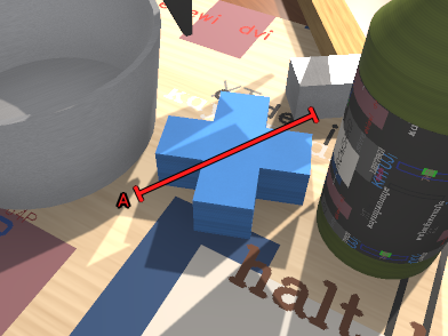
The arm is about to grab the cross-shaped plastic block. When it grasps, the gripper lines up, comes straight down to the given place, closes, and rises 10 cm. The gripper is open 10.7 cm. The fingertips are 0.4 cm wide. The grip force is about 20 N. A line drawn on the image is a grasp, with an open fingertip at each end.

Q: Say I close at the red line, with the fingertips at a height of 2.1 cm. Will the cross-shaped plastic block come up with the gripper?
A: Yes.
